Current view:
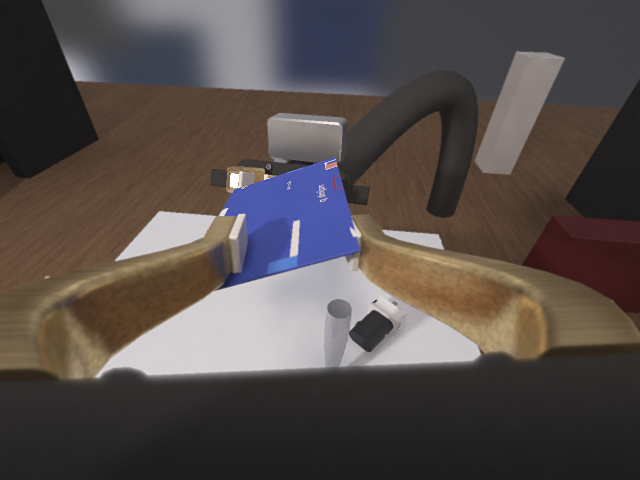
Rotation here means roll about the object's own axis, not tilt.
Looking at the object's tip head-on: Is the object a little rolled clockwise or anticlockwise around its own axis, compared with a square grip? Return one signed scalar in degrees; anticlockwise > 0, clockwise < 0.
-19
